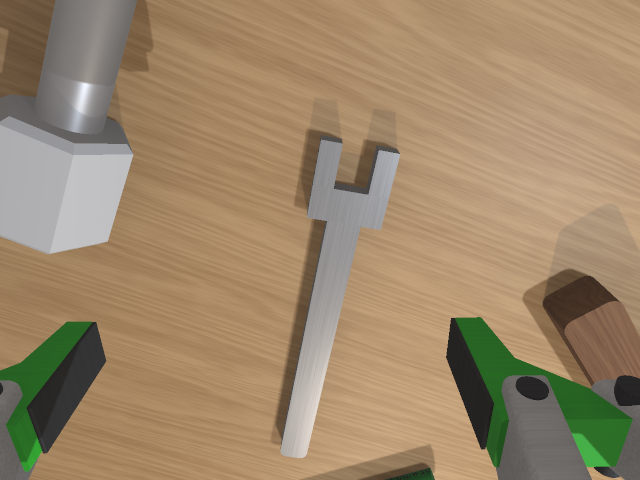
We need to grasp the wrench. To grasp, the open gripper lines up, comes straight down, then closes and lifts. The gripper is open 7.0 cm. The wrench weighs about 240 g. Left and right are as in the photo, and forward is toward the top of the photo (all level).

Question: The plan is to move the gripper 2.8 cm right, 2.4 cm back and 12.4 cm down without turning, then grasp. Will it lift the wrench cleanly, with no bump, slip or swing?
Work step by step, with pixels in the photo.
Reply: Open fingertips: (285, 220) and (435, 218)
Their height above the table: 0.4 cm
Way in: clear.
The fingers overlap it by 0.6 cm from their tips.
Width at the pads: 3.5 cm
Once gripped, the pads press on it about 5° from head-on.
Weight: about 240 g
Center of mass: (324, 308), 5.0 cm horizontally from the middle of where it's gripped
The pads can hold that.
Answer: Yes.
